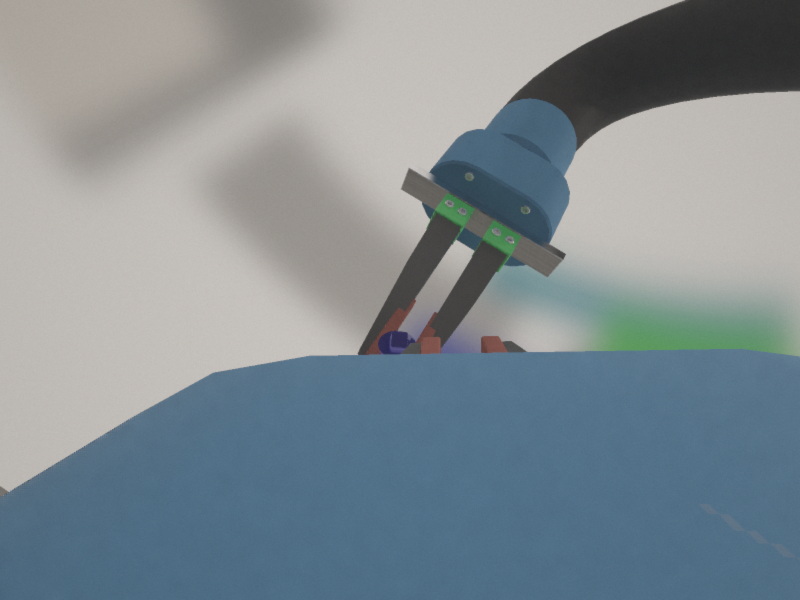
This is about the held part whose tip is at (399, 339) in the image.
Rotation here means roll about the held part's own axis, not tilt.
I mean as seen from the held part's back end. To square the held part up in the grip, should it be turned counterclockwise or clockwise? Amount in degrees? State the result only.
Counterclockwise, 27.7°
